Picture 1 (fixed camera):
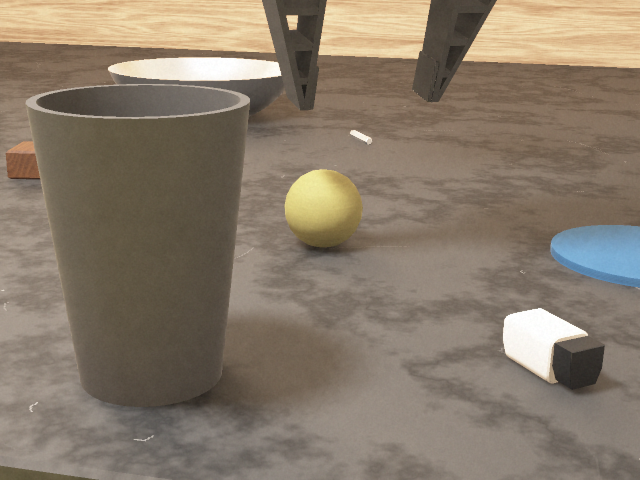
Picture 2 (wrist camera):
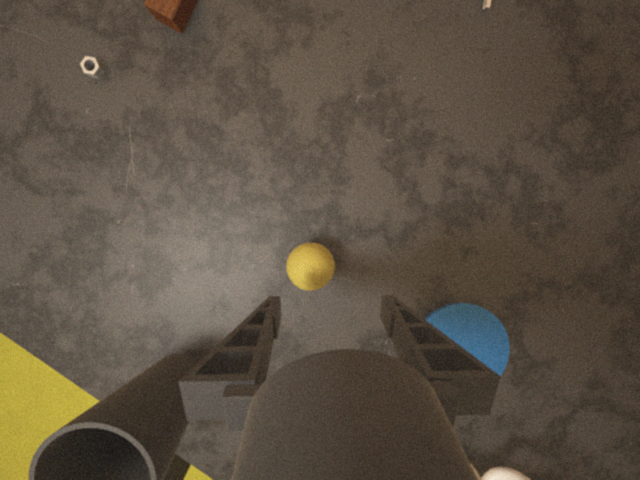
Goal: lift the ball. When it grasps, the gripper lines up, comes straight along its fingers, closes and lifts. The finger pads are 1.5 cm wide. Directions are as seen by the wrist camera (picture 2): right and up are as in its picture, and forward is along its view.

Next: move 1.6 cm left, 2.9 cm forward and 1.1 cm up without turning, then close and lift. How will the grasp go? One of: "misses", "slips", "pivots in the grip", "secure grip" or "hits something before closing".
misses

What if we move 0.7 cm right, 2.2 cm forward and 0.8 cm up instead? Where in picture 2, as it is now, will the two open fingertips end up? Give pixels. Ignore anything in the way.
[296, 287] and [384, 286]

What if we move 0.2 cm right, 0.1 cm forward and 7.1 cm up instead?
[285, 190] and [384, 190]

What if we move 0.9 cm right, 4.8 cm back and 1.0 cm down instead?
[286, 358] and [426, 356]

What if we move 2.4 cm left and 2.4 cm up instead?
[242, 266] and [341, 266]

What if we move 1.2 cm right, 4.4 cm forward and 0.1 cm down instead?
[305, 293] and [383, 292]

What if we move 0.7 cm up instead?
[281, 295] and [380, 294]

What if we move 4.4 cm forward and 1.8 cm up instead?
[289, 269] and [368, 268]
